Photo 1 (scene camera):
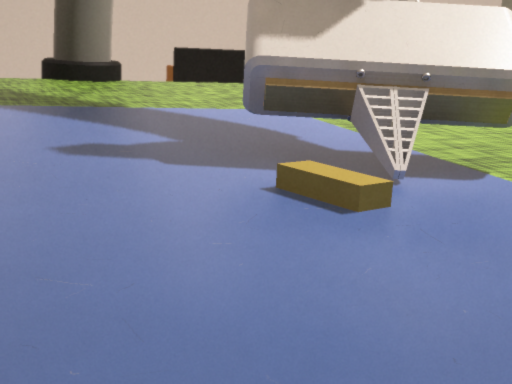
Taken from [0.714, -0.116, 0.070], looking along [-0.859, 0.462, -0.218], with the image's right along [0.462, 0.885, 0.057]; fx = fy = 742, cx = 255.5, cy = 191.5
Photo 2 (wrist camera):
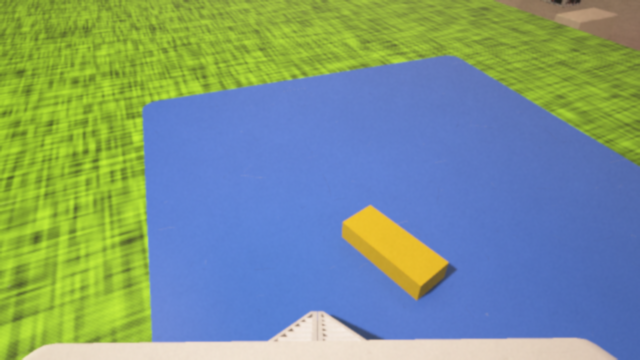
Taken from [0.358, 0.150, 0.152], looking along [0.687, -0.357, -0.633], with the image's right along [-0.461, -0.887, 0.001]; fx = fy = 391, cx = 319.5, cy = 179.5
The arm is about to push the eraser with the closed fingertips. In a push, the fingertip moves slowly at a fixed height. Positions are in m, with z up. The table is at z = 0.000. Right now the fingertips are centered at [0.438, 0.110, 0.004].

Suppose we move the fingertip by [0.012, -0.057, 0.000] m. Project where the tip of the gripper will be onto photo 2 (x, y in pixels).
[410, 250]

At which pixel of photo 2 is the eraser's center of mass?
[391, 248]

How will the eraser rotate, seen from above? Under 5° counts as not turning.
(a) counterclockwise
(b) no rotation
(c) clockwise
a
